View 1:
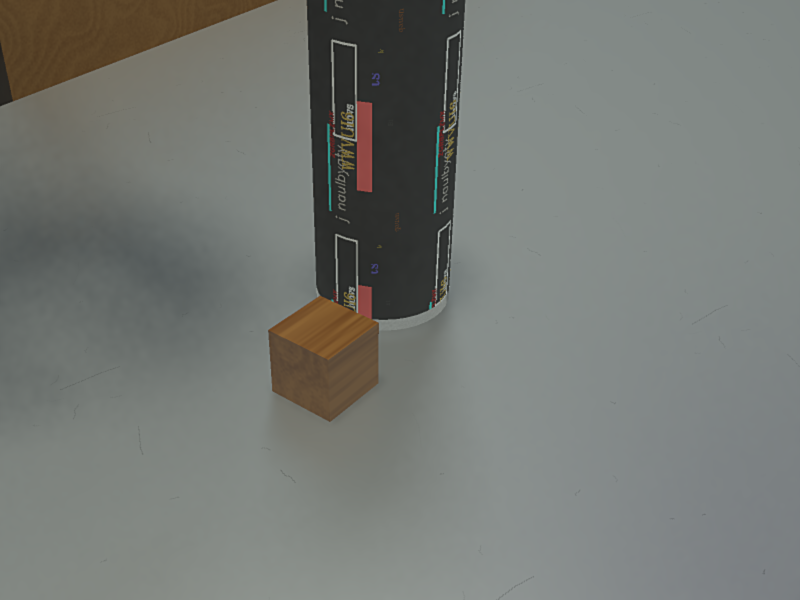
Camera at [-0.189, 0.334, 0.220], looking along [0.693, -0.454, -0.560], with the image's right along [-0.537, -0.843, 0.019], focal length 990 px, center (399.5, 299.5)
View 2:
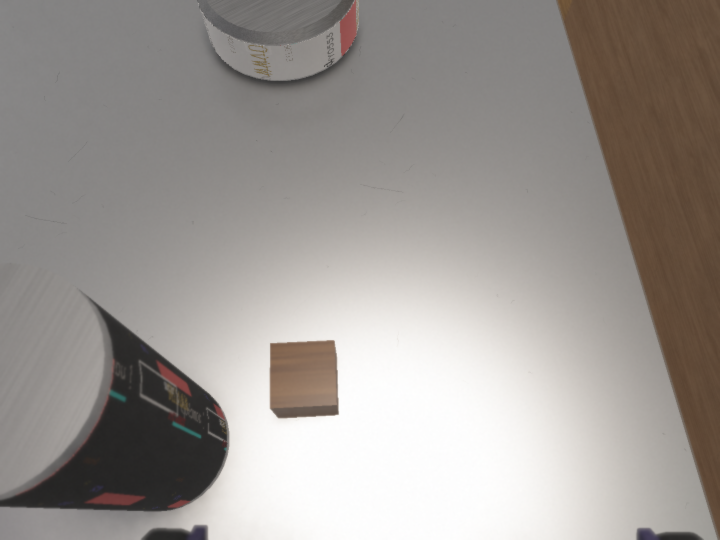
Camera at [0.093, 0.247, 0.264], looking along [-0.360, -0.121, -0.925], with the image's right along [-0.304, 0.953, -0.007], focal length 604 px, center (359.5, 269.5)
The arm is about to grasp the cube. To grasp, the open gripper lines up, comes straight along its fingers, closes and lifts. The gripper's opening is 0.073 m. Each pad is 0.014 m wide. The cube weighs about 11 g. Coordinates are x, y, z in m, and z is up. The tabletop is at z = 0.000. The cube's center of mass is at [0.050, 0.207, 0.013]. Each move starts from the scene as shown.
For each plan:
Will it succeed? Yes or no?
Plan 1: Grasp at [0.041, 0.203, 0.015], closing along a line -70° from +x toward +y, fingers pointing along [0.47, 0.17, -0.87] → Yes
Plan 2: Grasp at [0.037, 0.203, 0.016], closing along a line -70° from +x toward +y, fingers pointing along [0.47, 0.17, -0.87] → Yes
